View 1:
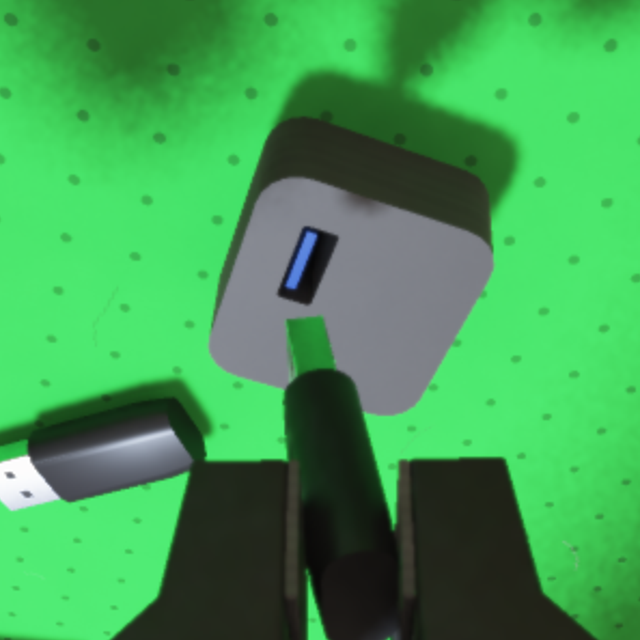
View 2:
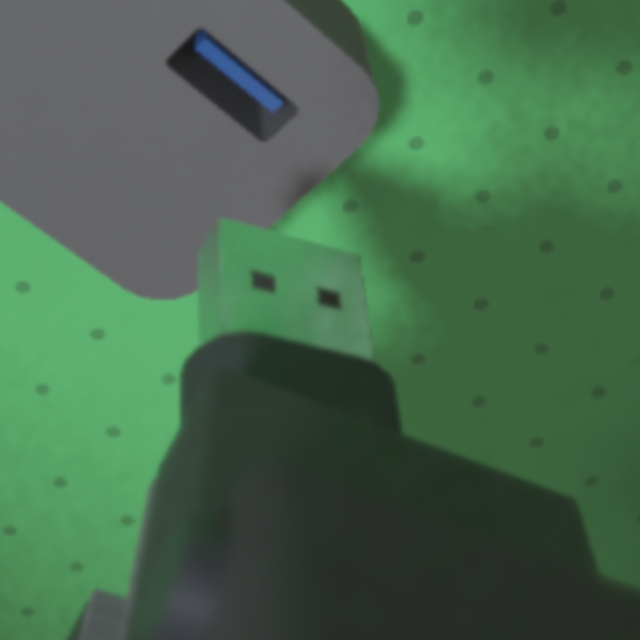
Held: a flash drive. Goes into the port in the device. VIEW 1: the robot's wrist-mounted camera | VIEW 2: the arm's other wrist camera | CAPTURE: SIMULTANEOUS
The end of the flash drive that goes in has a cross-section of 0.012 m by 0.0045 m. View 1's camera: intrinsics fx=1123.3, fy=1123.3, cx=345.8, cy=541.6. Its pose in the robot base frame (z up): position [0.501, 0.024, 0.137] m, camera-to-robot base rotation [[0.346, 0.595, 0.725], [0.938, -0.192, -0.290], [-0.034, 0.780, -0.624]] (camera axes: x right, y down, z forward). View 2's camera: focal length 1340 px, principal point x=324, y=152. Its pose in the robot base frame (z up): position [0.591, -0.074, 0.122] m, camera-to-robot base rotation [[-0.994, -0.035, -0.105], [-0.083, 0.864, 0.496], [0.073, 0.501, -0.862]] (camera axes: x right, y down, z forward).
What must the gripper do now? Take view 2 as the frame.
Tilt the flash drive's rear end 12 degrees toward the viewer, pivoting on its leading end. Turn it 20 degrees clockwise, as seen from its rear end. Move the flash drive 3.1 mm to the left and 2.9 mm toward the viewer. Then slide it straight in.

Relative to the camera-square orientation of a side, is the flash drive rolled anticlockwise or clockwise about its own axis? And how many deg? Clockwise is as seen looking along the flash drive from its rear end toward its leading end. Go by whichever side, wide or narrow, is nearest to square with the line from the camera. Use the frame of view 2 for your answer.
27 degrees clockwise
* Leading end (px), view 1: x=306, y=358
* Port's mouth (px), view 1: x=307, y=266
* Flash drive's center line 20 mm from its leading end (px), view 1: x=331, y=469
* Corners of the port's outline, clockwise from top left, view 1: x=303, y=224, x=340, y=236, x=310, y=306, x=275, y=296
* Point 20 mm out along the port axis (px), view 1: x=298, y=368
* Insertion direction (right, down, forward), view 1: [0.03, -0.78, 0.62]
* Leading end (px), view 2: x=279, y=253
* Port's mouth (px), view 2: x=233, y=86
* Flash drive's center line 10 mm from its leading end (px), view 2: x=287, y=354
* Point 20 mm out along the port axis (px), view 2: x=237, y=204
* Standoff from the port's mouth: 22.6 mm
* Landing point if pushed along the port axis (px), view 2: x=268, y=113
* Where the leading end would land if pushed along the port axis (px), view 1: x=315, y=242
